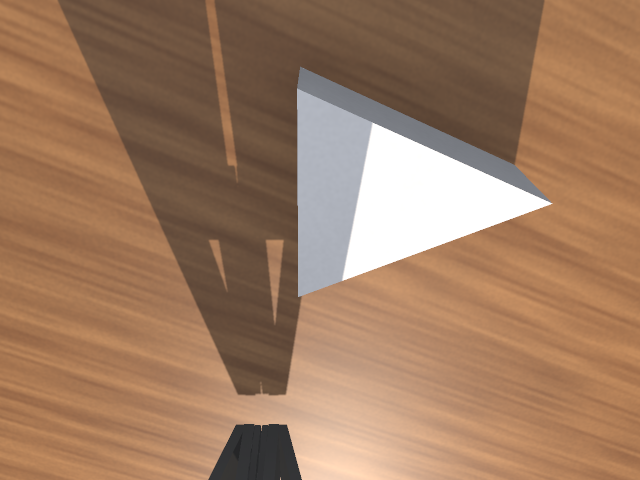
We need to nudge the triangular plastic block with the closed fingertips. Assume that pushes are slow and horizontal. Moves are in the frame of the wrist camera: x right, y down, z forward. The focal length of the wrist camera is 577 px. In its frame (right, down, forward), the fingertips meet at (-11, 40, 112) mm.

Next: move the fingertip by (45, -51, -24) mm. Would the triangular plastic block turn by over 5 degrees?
Yes
